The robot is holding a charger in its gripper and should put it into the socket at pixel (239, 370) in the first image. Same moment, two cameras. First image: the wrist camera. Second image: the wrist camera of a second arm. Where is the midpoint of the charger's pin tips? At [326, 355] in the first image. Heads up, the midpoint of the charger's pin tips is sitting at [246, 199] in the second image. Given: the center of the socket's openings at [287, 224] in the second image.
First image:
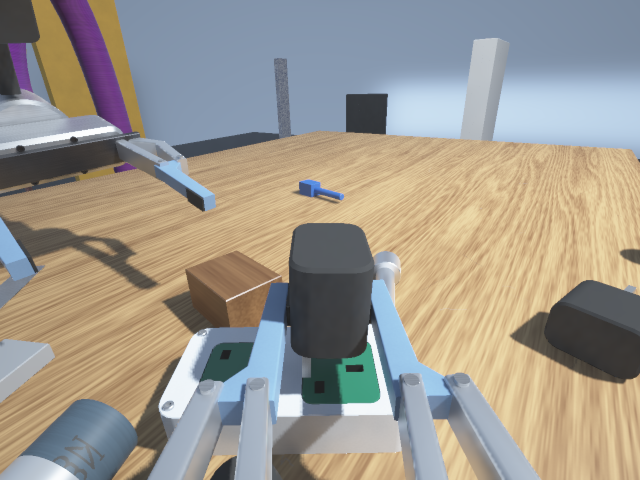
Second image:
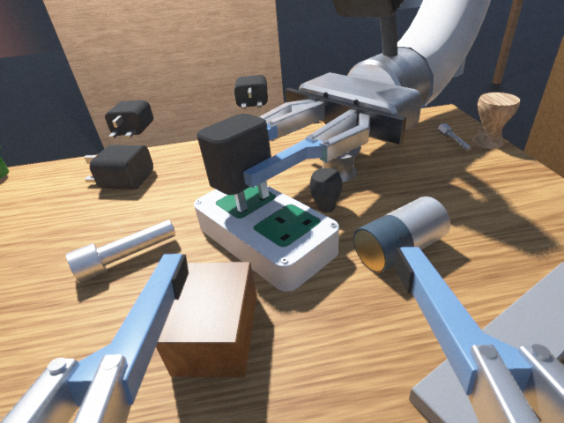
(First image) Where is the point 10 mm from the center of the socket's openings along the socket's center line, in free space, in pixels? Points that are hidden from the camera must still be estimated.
[237, 354]

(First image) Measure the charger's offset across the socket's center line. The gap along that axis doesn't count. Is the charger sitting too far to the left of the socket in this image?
No

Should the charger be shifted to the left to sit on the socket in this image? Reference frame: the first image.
Yes

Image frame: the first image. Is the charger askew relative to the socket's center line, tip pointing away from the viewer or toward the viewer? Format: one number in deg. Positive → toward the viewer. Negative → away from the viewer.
-0.5

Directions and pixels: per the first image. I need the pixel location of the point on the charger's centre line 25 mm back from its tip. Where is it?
[327, 313]

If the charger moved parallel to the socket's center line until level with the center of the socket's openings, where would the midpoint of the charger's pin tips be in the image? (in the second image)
[246, 204]

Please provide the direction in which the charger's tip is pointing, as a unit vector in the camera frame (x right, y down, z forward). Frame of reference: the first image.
[-0.01, 0.90, 0.43]

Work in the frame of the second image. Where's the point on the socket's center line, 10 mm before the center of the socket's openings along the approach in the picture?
[285, 213]

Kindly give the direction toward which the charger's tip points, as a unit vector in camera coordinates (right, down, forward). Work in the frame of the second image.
[0.11, 0.82, 0.57]

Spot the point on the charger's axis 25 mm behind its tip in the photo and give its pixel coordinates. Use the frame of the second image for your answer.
[240, 171]

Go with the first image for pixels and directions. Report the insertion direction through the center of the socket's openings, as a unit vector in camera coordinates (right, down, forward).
[0.03, 0.91, 0.42]

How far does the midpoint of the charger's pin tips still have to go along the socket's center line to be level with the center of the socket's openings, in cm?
0.50 cm

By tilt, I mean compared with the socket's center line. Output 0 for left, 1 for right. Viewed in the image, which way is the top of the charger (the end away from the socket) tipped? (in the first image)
1

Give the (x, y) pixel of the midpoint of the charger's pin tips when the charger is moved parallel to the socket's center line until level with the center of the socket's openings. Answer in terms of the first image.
[326, 363]
